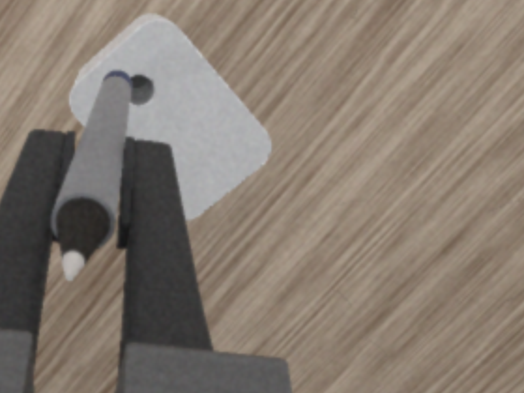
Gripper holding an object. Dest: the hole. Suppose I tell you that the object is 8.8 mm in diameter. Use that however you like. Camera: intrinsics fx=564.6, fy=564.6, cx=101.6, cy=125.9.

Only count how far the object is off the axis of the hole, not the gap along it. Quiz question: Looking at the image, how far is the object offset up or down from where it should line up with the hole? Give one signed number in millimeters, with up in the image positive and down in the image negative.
+3.9 mm
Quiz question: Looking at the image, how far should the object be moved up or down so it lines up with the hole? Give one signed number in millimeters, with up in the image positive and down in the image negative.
-3.9 mm
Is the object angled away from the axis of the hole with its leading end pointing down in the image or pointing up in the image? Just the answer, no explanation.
up
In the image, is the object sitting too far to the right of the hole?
No
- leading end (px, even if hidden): (117,84)
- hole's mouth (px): (138,90)
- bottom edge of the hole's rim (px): (138,105)
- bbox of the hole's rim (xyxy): [123, 75, 154, 105]
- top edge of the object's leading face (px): (117,72)
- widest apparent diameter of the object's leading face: 23 px
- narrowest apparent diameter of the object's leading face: 22 px
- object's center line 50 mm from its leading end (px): (105,132)
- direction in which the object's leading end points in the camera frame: [0.08, -0.27, 0.96]
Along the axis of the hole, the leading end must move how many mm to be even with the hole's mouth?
Unclear from nearly end-on: probably 0 to 17 mm. A side view would settle it.
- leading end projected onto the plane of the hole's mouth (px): (117,78)
